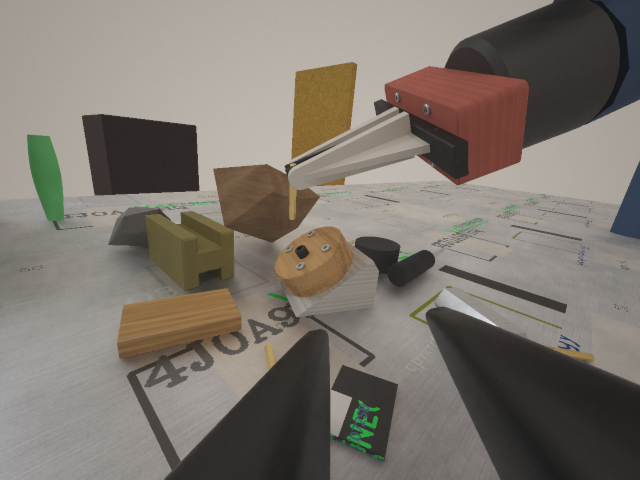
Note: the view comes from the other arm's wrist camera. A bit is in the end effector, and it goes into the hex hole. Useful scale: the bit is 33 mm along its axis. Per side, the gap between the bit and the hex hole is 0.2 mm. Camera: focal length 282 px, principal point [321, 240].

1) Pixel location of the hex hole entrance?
[299, 248]

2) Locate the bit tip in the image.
[292, 218]

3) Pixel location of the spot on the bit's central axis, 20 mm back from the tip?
[293, 187]

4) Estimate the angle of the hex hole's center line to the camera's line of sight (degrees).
64

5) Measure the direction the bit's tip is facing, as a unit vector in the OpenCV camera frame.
[-0.08, 0.82, 0.56]

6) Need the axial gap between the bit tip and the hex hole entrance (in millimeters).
18.3

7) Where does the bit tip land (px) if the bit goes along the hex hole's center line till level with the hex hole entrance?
[307, 242]

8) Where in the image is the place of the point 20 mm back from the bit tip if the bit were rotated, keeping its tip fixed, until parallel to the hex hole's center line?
[273, 190]

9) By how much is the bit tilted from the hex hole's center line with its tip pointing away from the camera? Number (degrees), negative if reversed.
16

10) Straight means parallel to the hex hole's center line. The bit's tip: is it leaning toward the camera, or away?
away

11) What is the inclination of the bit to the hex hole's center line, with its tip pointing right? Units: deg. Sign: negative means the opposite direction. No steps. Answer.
-29

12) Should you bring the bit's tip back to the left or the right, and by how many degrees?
The right, 29°

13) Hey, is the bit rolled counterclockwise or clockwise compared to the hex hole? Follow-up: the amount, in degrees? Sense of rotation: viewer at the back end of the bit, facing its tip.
Hard to tell from this view: somewhere between 47° clockwise and 24° counterclockwise. I'd look again from closer, or from another side.

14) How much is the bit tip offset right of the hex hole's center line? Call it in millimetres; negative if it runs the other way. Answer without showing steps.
6.1

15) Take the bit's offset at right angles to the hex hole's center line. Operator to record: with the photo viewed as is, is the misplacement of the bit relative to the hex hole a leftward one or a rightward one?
Rightward

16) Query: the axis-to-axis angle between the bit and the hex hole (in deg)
32
